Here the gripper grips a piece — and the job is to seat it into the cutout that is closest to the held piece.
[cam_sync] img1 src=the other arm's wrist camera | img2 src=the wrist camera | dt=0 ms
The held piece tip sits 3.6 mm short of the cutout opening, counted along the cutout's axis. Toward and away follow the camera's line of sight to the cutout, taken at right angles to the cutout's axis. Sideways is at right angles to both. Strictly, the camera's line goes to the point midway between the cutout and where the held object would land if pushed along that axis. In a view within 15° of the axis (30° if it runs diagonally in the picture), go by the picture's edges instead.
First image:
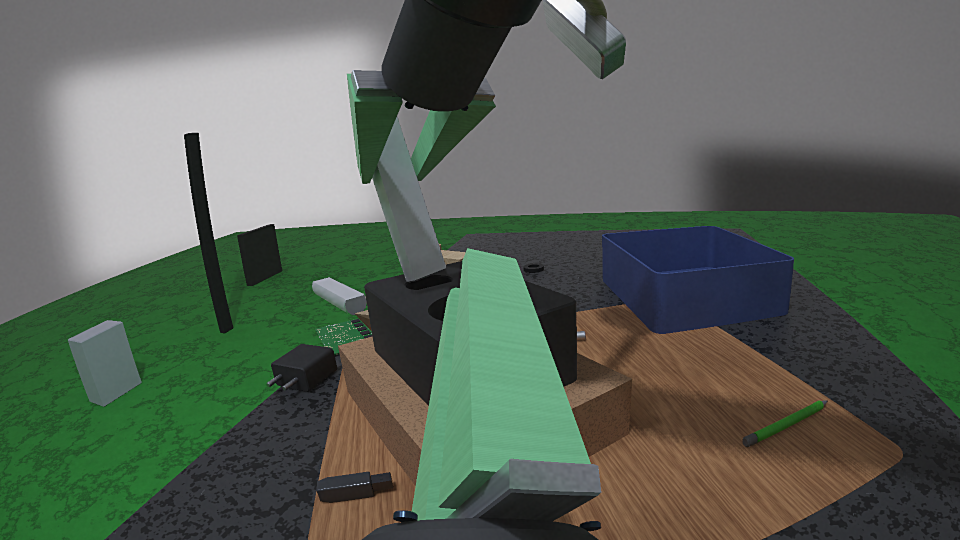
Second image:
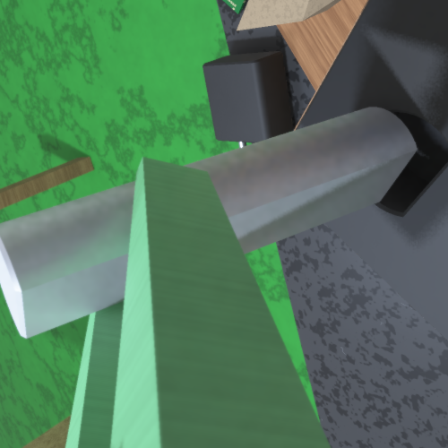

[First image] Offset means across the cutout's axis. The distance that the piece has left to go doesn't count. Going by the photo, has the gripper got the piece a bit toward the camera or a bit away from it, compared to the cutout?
A bit away from the camera, 5.2 mm.

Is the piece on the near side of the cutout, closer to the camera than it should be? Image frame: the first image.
No

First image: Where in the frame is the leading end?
(426, 275)

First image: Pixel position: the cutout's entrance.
(428, 282)

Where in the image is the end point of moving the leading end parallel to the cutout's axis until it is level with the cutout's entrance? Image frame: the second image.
(388, 151)

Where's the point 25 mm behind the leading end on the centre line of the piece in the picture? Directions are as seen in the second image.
(315, 178)

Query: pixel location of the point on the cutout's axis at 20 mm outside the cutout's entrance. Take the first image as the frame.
(425, 254)

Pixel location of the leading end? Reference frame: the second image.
(382, 155)

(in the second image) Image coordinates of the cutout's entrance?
(399, 165)

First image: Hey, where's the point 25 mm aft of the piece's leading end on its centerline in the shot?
(415, 241)

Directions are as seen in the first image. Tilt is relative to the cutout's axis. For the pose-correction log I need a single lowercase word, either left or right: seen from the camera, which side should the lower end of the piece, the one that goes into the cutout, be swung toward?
left

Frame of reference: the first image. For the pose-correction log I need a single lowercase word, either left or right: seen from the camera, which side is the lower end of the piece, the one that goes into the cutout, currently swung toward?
right

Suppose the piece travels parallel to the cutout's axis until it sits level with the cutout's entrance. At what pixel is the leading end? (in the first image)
(427, 280)

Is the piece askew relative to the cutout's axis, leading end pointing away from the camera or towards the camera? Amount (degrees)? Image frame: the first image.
8° towards

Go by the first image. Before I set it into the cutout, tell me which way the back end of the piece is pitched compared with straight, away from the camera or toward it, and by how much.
Away from the camera by 8°

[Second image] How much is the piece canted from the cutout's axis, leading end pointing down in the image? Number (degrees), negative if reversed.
9
